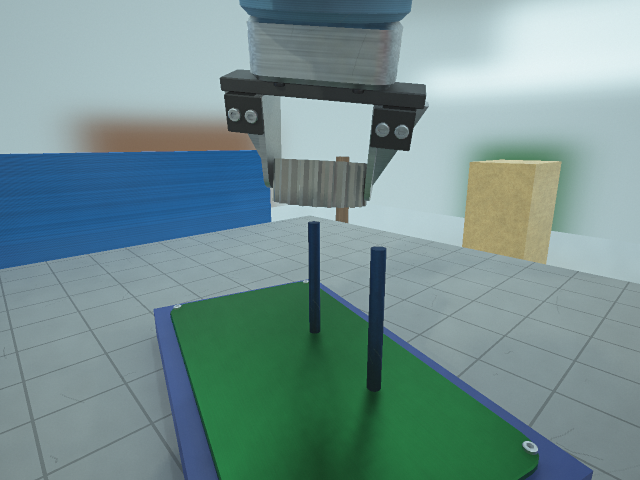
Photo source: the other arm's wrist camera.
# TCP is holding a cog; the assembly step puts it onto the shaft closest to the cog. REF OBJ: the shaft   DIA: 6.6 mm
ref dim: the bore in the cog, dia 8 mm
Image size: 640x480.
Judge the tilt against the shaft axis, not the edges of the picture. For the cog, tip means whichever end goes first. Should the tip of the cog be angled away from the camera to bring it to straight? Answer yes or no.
yes
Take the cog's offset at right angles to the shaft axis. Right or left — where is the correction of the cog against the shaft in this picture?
Left
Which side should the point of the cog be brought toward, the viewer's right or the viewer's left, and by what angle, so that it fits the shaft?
The viewer's right, 3°
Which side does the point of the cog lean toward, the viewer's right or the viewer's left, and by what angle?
The viewer's left, 3°
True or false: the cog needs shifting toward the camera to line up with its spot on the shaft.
False
